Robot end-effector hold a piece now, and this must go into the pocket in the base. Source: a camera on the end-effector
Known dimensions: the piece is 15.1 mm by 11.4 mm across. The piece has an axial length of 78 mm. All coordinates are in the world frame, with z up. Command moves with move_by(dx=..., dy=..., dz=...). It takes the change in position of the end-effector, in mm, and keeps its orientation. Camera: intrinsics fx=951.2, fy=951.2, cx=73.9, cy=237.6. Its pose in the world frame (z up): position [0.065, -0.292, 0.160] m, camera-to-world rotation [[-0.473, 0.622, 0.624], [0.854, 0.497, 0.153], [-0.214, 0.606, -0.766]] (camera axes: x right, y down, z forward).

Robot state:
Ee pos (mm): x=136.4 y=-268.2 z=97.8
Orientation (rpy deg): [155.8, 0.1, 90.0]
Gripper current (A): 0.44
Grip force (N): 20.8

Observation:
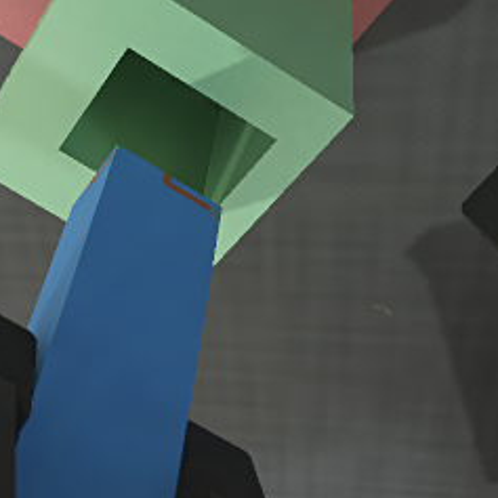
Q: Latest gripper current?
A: 0.44 A
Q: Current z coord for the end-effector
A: 97.8
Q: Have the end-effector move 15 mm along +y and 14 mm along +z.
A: move_by(dx=0.0, dy=15.0, dz=14.0)
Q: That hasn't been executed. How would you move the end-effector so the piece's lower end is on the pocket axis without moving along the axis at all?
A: move_by(dx=-4.0, dy=-1.2, dz=0.0)
